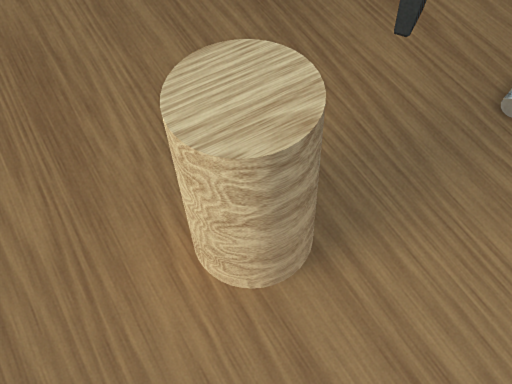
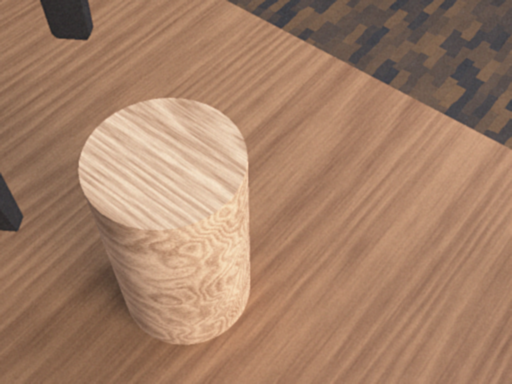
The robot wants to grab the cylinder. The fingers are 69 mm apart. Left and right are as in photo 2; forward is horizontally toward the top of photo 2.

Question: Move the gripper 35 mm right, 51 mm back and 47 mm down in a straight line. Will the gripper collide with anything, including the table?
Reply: Yes
